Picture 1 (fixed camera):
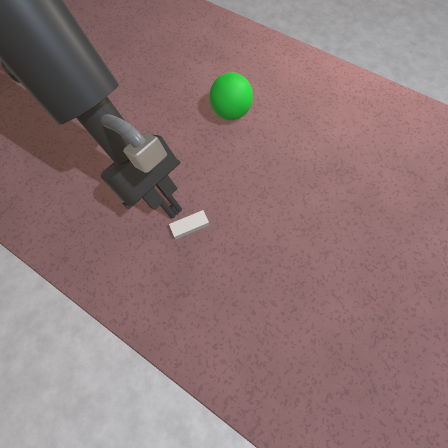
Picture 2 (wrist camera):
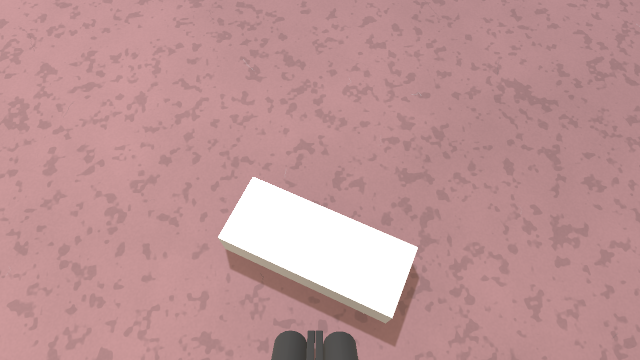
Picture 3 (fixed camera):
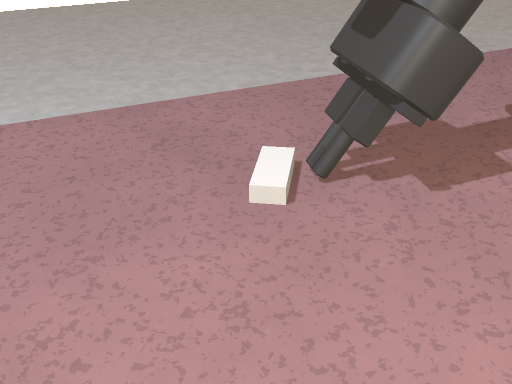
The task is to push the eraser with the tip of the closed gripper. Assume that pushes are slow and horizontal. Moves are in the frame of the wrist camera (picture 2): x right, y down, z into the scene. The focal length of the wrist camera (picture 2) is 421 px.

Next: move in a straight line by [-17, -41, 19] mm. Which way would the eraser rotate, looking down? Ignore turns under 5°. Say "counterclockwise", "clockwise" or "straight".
clockwise
